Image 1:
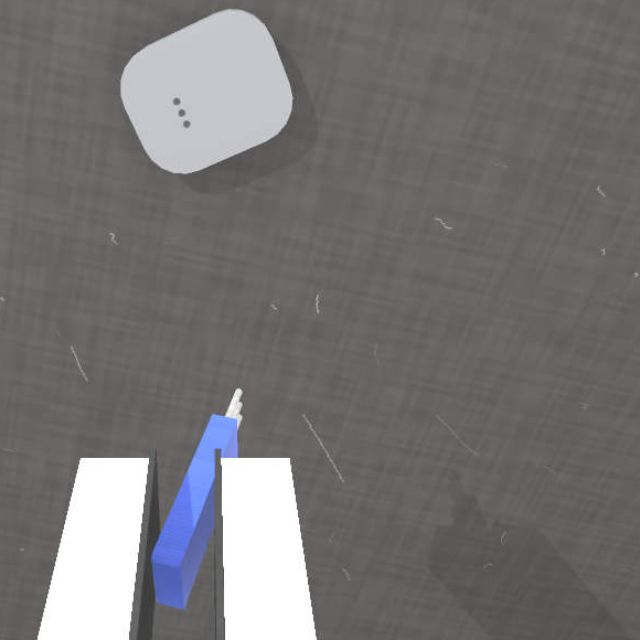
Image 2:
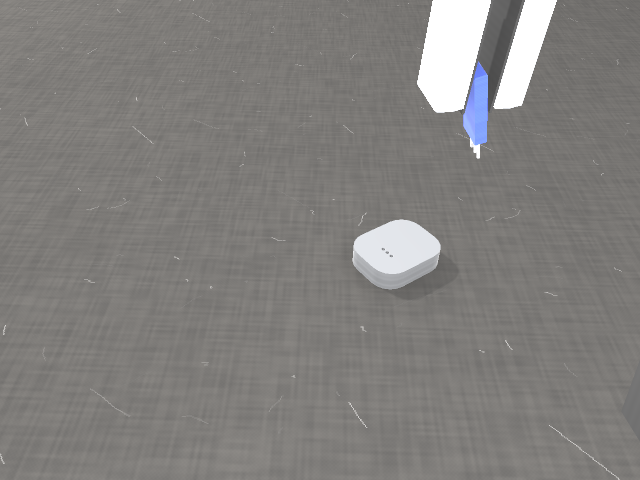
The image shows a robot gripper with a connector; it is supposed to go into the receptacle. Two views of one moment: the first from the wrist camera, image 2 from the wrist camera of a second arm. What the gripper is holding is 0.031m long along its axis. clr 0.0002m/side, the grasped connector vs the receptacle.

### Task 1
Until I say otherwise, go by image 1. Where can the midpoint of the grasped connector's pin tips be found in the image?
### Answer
(239, 404)

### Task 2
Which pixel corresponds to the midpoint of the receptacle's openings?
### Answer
(181, 113)

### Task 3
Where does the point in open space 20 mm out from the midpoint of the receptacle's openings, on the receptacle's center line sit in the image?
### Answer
(175, 132)

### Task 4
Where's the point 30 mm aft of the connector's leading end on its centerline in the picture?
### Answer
(170, 576)

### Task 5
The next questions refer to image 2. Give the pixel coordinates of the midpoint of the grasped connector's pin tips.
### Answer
(475, 151)

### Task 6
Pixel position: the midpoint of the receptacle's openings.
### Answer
(387, 252)

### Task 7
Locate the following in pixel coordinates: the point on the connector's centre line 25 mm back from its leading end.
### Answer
(475, 86)

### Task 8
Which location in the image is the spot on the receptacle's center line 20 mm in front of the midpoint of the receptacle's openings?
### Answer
(392, 213)

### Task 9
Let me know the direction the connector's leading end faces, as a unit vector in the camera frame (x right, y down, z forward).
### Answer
[0.22, 0.58, 0.79]

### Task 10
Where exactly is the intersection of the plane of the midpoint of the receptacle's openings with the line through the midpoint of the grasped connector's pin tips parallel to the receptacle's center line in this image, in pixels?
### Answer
(441, 302)

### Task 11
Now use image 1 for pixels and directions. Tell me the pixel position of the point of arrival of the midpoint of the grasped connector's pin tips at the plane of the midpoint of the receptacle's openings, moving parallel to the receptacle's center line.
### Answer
(236, 250)

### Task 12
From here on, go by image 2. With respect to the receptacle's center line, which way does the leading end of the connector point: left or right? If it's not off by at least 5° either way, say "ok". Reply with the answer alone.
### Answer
Right

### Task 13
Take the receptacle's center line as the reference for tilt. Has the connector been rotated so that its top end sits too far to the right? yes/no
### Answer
no

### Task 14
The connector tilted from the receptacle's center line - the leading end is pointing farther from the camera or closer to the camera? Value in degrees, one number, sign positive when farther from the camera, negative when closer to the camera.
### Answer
16

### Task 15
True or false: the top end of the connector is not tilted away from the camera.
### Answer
True

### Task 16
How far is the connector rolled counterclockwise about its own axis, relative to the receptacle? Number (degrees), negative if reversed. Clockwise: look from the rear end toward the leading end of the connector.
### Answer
-24

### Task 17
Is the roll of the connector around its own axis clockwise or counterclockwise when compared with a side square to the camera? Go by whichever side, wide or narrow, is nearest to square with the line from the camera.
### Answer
Counterclockwise

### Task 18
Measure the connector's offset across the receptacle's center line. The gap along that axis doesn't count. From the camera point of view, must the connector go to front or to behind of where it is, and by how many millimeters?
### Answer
To behind, 22.7 mm

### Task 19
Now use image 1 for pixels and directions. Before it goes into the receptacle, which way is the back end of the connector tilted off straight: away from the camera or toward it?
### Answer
The back end is tilted 12° away from the camera.

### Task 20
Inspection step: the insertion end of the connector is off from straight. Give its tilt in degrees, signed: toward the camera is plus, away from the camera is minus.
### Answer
12°
